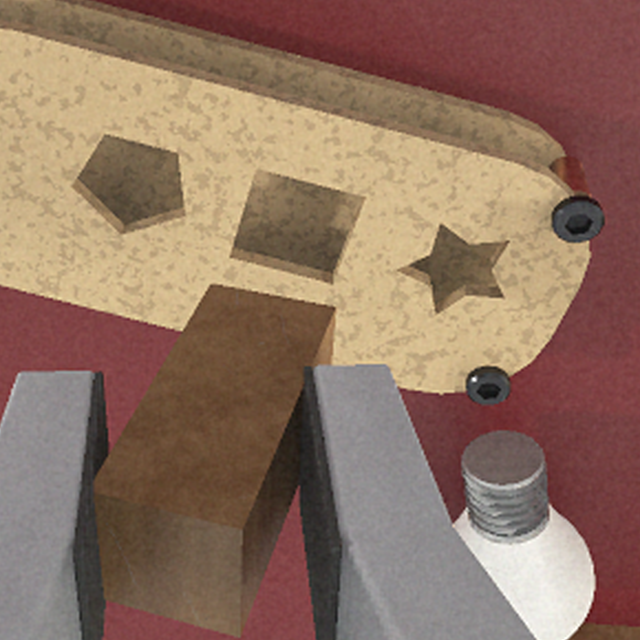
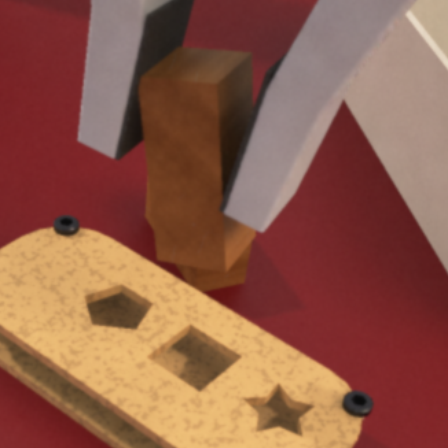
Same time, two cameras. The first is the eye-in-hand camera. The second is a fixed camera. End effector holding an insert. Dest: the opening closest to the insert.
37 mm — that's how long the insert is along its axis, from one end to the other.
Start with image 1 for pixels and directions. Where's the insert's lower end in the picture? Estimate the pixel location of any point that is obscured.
(270, 346)

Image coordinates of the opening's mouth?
(295, 228)

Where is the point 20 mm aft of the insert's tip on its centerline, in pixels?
(220, 451)

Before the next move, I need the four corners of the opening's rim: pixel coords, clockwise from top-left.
(255, 168), (366, 197), (332, 284), (229, 257)

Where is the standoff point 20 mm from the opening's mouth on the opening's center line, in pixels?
(286, 312)

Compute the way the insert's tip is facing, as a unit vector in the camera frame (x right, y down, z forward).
[0.33, -0.56, 0.76]

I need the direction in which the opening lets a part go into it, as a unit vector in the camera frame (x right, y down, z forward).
[0.13, -0.62, 0.78]

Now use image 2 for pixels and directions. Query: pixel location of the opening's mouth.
(194, 356)

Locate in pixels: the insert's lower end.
(207, 247)

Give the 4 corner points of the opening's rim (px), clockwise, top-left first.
(146, 356), (190, 324), (242, 356), (199, 392)

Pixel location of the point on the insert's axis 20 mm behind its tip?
(201, 156)

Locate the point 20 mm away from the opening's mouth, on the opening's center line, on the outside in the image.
(204, 290)

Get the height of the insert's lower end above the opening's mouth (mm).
29.5

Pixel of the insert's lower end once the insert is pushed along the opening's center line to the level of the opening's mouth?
(193, 349)

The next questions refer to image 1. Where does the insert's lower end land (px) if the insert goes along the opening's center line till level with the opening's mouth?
(286, 215)

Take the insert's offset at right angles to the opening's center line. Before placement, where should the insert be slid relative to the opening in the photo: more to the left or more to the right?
It should be slid more to the right.

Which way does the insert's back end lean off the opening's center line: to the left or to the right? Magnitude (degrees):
12° left

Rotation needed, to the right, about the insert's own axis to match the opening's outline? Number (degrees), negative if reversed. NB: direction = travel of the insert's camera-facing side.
14

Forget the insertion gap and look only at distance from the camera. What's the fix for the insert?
Move it away from the camera.

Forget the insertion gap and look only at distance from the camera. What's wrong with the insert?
Too close to the camera.

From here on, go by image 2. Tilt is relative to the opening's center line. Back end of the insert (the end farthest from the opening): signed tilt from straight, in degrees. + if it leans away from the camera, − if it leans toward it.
6°

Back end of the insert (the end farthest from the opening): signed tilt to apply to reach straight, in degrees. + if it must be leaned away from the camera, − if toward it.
-6°

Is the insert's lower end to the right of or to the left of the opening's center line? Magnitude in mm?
0.6 mm left

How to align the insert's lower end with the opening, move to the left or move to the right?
Right
